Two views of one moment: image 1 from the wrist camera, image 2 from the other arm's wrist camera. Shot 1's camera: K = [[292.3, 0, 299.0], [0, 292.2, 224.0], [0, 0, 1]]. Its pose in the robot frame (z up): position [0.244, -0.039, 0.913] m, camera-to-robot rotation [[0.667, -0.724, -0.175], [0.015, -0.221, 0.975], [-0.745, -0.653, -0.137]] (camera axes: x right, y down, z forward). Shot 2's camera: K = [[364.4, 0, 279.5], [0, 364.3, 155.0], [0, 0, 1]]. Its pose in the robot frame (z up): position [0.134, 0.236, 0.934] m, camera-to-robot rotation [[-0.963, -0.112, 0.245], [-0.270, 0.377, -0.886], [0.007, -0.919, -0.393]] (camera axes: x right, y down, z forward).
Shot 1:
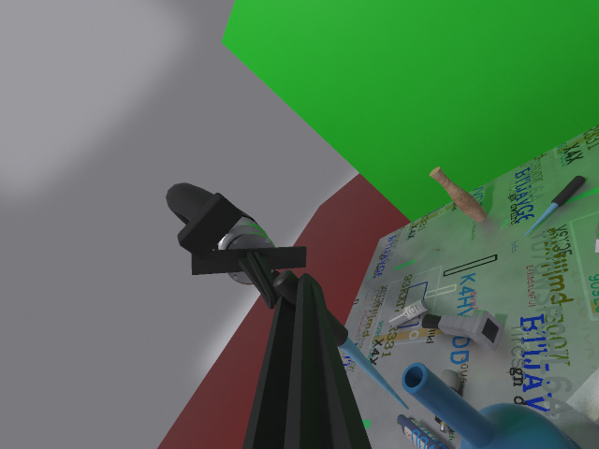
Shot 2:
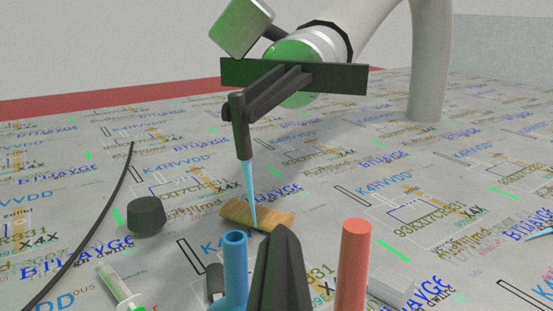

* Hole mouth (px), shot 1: (413, 376)
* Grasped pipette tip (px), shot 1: (407, 408)
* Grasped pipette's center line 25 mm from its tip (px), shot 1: (370, 370)
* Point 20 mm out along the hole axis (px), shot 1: (382, 350)
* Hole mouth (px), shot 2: (234, 236)
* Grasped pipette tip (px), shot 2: (255, 226)
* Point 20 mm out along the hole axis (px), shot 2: (232, 206)
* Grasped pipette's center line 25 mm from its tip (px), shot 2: (249, 189)
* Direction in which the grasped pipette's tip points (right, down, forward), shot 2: [0.10, 0.92, 0.37]
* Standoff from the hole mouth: 0.6 mm
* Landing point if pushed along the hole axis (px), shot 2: (255, 227)
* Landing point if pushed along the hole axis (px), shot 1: (408, 409)

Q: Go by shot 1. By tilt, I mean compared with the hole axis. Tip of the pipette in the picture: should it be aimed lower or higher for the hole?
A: higher

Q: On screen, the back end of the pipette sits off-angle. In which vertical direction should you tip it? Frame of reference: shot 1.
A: Down

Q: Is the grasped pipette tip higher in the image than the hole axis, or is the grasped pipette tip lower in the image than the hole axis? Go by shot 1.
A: Lower

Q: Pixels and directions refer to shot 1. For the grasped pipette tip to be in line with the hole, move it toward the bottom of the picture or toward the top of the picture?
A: Up

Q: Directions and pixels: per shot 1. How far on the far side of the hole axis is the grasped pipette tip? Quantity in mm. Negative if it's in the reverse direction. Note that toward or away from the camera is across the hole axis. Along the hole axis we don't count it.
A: -7.6

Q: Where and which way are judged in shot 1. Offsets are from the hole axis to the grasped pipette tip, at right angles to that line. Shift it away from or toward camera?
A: Away

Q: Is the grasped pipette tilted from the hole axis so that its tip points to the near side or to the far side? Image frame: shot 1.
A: Far side

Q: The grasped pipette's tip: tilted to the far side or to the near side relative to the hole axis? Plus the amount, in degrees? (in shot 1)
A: 2.1° to the far side
